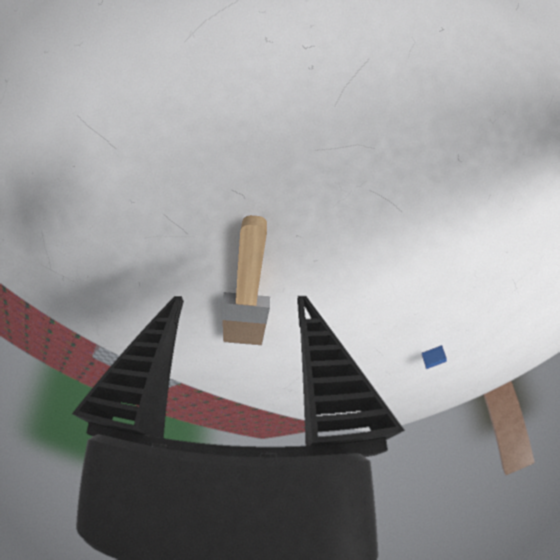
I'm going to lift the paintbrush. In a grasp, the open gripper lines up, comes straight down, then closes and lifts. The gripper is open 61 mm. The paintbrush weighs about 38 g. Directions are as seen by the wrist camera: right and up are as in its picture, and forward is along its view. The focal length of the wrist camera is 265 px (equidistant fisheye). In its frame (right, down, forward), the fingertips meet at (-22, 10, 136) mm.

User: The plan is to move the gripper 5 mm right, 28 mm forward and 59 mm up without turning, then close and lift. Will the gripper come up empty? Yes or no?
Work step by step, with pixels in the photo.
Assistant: Open fingertips: (206, 205) and (301, 203)
Their height above the table: 8 mm
Way in: clear.
Between the pads: nothing. They close 12 mm to the side of it.
Answer: Yes

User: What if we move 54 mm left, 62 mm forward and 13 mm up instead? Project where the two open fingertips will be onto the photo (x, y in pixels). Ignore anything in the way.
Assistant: (149, 275) and (220, 274)

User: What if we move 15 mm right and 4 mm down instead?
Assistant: (210, 307) and (326, 306)
